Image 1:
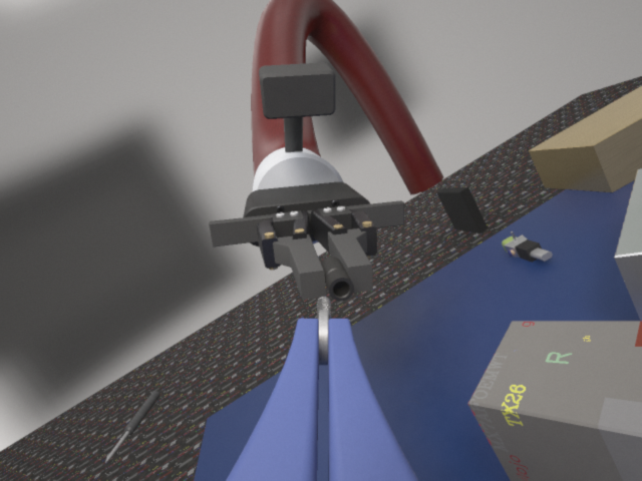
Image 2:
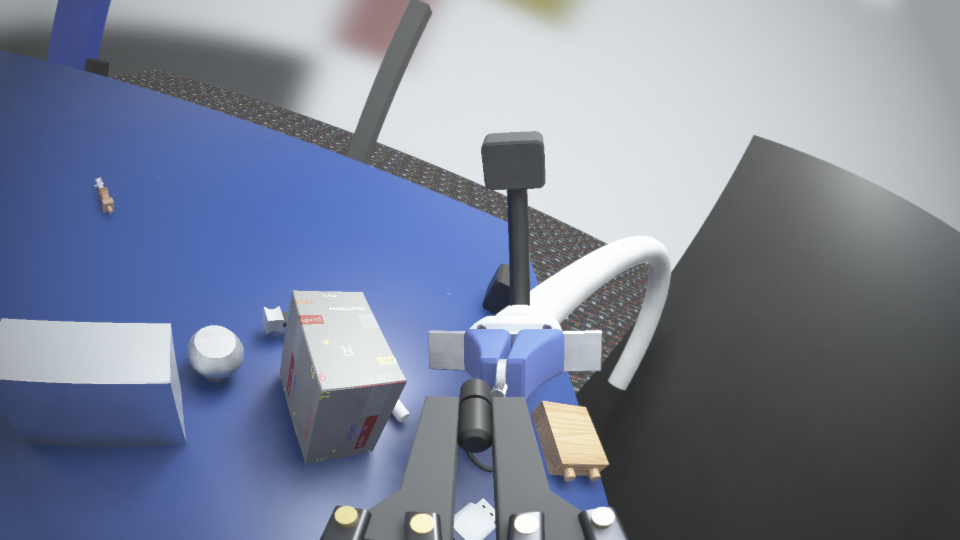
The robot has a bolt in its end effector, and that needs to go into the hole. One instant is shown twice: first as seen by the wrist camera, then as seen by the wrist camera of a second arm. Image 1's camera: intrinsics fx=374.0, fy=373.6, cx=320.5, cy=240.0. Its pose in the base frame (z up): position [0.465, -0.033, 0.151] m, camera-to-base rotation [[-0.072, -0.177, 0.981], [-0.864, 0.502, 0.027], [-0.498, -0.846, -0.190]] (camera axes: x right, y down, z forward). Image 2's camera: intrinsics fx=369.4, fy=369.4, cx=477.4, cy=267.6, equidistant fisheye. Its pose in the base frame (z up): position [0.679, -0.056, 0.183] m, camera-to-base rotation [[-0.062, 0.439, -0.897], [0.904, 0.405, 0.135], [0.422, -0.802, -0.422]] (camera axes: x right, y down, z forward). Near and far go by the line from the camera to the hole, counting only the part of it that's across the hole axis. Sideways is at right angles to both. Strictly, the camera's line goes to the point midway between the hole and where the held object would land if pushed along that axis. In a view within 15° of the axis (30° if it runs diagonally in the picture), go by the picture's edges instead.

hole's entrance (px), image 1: (341, 289)
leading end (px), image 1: (323, 301)
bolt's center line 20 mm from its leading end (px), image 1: (323, 347)
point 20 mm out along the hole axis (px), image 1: (354, 316)
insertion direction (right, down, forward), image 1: [-0.15, -0.30, 0.94]
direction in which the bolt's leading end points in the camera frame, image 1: [0.01, -0.62, 0.78]
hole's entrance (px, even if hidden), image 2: (475, 390)
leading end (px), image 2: (497, 396)
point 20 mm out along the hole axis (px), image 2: (475, 357)
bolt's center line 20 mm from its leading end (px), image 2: (503, 380)
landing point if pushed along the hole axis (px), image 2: (497, 398)
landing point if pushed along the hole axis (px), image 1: (323, 299)
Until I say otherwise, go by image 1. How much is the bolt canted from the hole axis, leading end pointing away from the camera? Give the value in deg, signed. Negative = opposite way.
-17
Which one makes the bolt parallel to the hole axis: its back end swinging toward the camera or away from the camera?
toward
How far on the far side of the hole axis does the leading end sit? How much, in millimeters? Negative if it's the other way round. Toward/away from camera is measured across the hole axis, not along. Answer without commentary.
+1.2
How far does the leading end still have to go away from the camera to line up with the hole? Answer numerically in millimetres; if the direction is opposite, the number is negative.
-1.2
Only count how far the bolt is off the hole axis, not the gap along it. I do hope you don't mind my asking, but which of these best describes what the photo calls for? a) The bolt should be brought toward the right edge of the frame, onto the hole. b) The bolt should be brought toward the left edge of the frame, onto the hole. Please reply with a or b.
a
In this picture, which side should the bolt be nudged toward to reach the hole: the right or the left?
It should be nudged toward the right.
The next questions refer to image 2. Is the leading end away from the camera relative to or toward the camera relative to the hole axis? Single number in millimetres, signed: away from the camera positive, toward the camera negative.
+3.5
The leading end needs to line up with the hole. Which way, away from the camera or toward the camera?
toward
